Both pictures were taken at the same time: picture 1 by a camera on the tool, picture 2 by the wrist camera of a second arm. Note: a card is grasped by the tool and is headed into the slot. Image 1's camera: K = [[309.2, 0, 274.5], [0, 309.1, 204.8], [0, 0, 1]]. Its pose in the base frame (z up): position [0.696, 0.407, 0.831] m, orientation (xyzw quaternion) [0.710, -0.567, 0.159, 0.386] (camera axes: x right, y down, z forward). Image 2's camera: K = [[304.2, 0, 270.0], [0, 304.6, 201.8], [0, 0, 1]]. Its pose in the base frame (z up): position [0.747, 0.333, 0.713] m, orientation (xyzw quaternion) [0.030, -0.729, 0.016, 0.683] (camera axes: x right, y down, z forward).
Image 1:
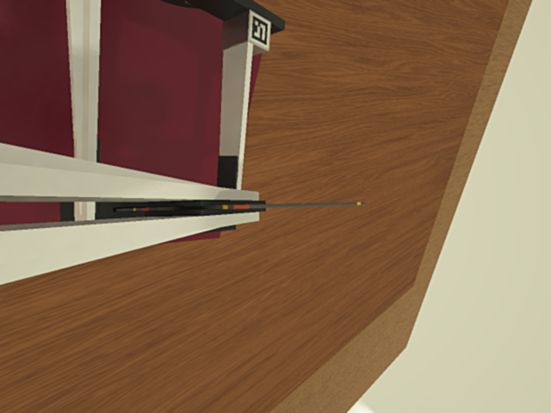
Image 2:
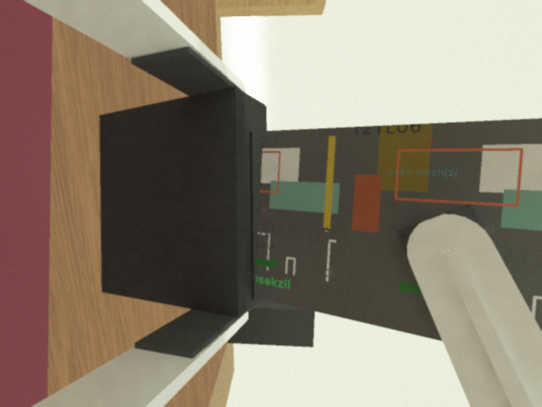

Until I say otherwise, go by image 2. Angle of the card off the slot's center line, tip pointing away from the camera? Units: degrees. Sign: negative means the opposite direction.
0
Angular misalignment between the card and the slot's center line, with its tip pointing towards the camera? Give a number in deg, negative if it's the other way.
0
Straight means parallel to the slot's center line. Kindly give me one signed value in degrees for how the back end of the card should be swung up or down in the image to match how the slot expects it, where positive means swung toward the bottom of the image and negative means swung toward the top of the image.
-4°
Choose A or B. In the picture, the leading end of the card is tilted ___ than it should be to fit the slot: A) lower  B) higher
B
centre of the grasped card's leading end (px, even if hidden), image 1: (176, 208)
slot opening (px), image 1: (173, 208)
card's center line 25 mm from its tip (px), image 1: (202, 207)
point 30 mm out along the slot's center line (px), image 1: (209, 207)
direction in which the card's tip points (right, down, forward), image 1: [-0.68, 0.02, 0.73]
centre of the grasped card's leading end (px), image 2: (259, 214)
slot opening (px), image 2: (251, 215)
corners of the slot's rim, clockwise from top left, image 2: (249, 132), (252, 133), (254, 297), (251, 299)
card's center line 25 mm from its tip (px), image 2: (335, 221)
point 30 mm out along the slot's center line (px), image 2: (343, 216)
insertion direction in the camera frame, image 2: [-0.90, 0.01, 0.44]
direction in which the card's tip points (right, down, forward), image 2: [-0.89, -0.06, 0.45]
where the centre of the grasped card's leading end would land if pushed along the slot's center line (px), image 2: (252, 214)
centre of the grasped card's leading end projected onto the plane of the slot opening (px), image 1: (173, 208)
